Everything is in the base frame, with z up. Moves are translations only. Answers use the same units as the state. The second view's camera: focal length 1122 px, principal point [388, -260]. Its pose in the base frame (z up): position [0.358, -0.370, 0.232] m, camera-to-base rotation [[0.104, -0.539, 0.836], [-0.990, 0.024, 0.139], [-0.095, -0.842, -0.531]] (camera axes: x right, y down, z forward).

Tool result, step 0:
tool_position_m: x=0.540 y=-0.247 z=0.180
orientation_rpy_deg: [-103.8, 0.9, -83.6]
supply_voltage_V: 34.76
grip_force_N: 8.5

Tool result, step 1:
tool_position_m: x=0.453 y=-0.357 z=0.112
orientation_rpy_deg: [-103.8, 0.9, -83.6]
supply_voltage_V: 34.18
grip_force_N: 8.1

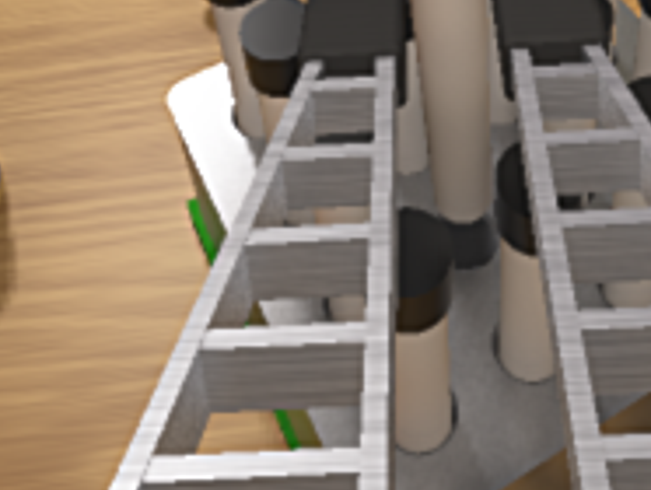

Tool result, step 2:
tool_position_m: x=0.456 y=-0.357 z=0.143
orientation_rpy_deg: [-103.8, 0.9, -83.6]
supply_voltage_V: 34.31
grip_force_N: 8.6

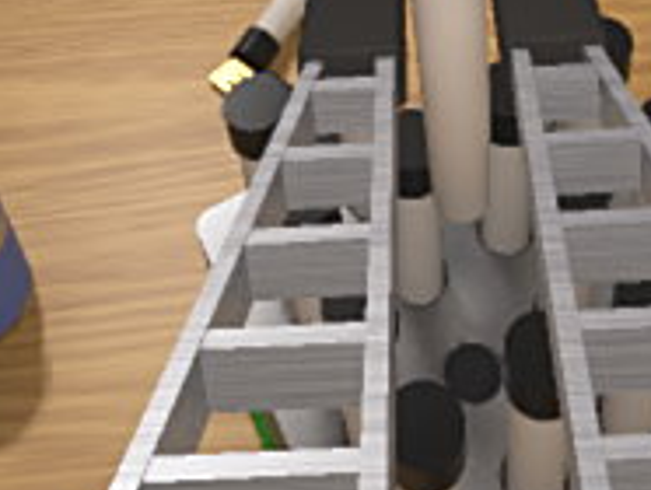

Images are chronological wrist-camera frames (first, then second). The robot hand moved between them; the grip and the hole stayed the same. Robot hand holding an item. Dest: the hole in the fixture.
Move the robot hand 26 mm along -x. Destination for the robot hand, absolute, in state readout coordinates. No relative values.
x=0.430 y=-0.357 z=0.143

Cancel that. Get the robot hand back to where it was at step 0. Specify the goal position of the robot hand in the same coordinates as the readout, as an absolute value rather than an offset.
x=0.540 y=-0.247 z=0.180

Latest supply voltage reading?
34.31 V
